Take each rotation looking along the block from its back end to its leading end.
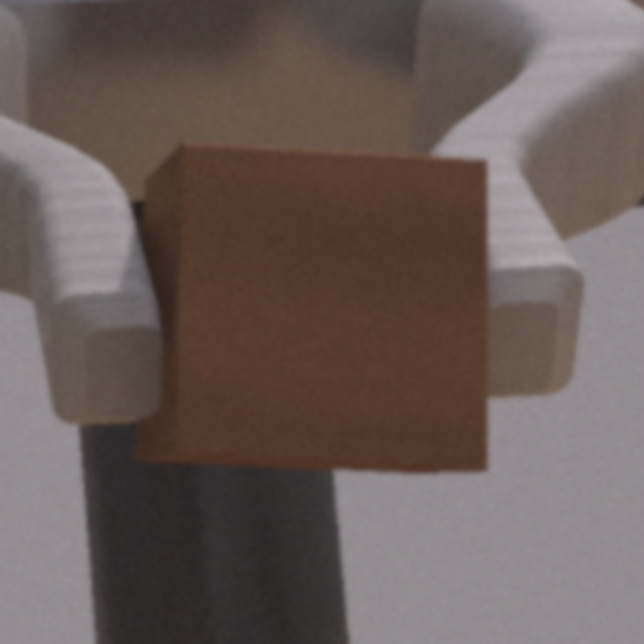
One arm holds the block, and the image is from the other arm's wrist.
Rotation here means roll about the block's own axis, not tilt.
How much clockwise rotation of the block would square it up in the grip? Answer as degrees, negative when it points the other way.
+6
